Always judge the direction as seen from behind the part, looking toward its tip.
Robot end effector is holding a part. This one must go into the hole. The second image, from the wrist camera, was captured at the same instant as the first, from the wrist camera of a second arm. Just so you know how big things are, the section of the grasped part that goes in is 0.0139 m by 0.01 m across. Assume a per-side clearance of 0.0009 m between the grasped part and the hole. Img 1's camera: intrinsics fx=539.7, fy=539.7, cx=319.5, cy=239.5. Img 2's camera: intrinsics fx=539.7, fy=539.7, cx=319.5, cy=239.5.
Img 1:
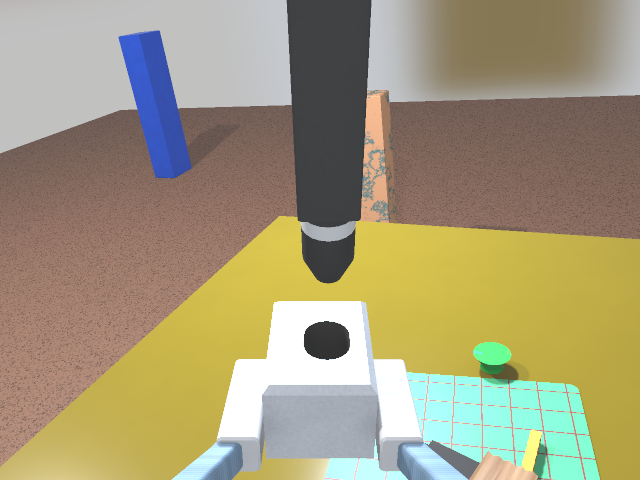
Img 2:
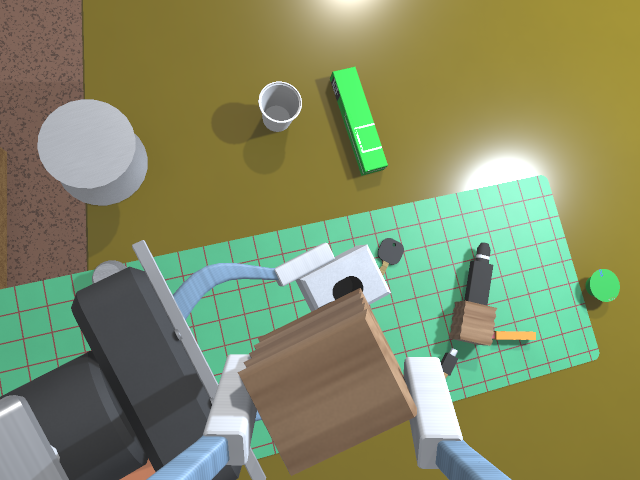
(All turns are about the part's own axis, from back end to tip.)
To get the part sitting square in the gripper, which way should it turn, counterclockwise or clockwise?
clockwise
